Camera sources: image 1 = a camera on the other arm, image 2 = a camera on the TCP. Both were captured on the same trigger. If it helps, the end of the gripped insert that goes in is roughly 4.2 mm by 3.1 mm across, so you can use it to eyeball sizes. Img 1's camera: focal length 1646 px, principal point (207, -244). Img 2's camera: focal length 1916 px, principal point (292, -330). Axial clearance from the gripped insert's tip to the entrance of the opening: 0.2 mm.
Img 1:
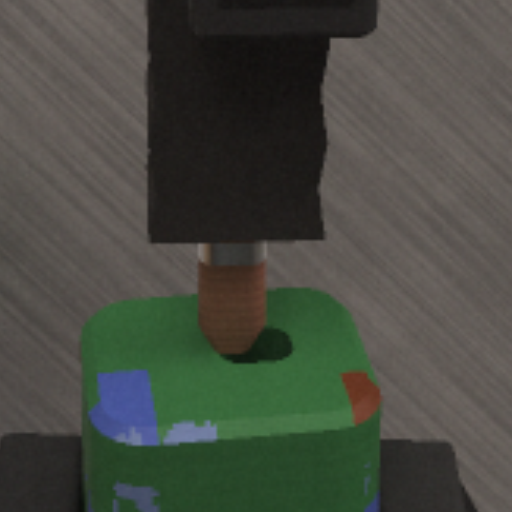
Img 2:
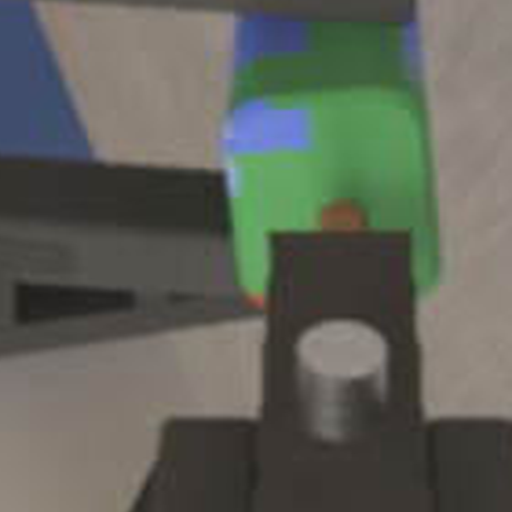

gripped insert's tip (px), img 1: (230, 345)
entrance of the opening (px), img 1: (254, 345)
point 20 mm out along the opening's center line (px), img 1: (257, 49)
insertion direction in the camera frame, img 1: [0.00, 0.97, 0.24]
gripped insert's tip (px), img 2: (340, 213)
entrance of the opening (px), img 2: (343, 230)
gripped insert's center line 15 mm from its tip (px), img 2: (341, 346)
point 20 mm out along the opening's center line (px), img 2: (344, 415)
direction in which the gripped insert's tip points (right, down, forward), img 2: [0.02, -0.29, 0.96]
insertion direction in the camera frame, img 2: [0.02, -0.29, 0.96]
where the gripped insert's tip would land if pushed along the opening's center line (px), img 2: (340, 212)
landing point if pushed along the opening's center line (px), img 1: (230, 347)
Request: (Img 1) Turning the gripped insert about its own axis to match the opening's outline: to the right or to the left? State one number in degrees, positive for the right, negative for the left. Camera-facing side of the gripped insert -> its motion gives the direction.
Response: 5
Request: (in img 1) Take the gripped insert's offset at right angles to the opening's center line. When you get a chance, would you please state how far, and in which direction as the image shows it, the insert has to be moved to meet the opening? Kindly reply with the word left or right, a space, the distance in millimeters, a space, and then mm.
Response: right 1.5 mm
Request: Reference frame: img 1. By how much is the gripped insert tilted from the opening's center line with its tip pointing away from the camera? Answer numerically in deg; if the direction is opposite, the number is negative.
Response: 0
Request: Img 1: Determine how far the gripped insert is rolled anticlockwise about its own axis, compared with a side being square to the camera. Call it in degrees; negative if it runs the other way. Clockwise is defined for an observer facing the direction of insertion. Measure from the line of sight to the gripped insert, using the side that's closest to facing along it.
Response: 4
